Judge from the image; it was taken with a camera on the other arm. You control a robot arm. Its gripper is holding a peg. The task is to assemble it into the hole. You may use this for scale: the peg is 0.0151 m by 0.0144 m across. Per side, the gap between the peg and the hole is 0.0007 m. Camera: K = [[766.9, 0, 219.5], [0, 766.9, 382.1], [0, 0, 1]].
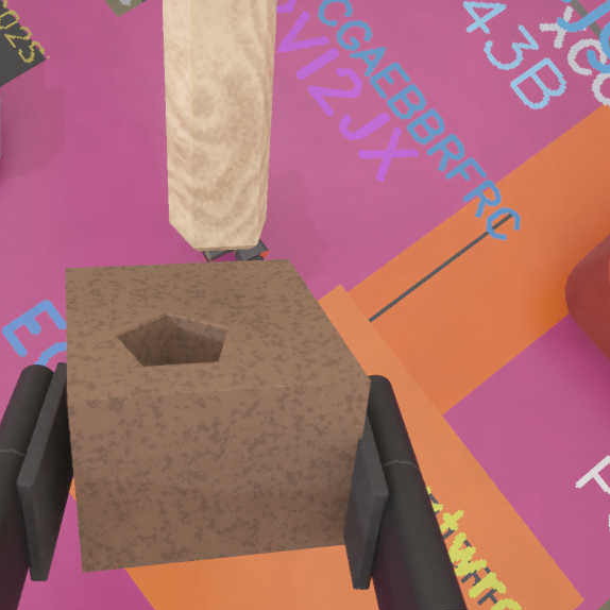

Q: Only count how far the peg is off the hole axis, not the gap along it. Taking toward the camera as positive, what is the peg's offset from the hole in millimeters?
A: -13.5 mm

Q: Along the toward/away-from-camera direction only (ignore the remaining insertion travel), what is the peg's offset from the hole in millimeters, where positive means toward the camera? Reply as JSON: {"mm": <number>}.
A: {"mm": -13.5}

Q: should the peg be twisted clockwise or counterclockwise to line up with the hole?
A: counterclockwise

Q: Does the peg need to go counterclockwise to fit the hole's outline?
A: Yes

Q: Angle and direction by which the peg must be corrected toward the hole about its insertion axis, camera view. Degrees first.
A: 3° counterclockwise

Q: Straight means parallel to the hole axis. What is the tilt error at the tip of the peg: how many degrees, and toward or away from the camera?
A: 6° away from the camera

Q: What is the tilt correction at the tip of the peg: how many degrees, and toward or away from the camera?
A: 6° toward the camera

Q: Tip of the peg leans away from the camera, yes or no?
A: Yes

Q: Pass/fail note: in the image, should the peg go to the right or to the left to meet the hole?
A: To the left
